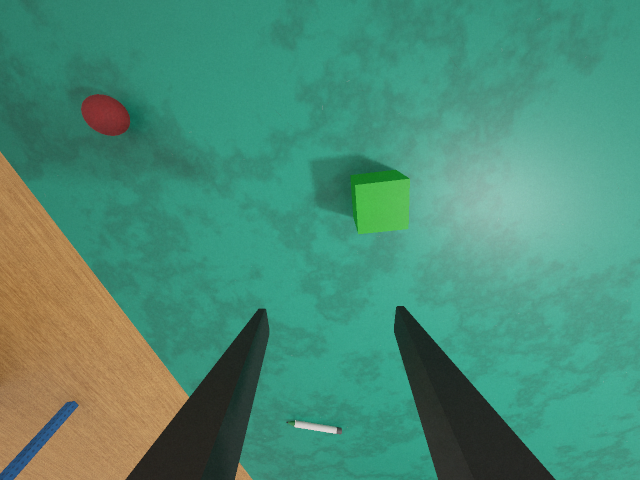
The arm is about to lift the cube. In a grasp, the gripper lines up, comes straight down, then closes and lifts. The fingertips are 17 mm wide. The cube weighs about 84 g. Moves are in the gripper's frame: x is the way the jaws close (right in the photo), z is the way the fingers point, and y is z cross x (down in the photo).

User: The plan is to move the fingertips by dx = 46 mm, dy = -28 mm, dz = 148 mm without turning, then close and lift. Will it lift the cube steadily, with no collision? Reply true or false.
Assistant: true
